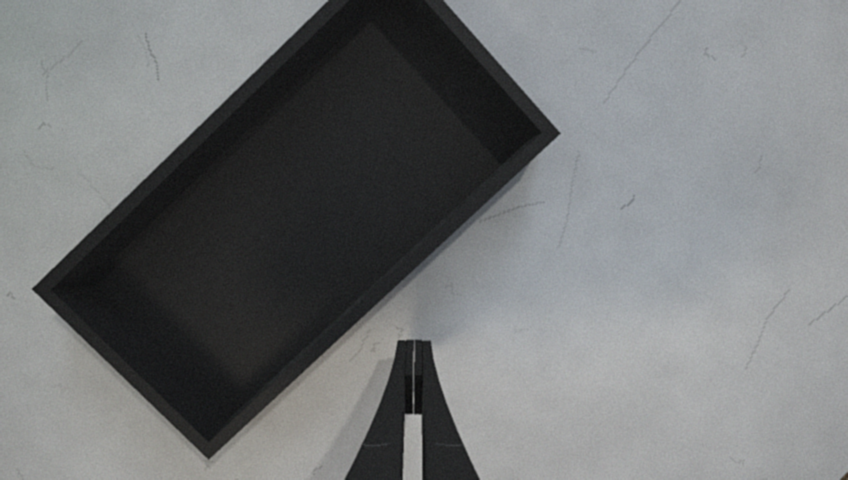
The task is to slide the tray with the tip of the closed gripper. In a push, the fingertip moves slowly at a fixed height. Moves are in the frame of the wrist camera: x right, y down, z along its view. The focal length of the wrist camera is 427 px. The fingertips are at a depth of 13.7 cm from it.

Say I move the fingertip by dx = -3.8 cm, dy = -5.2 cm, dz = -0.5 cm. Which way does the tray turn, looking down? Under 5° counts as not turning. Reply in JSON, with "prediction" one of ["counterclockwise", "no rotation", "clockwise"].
{"prediction": "no rotation"}

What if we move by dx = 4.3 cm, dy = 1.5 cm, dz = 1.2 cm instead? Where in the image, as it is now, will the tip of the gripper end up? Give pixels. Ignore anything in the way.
[538, 392]

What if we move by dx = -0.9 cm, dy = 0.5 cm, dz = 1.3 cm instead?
[388, 363]
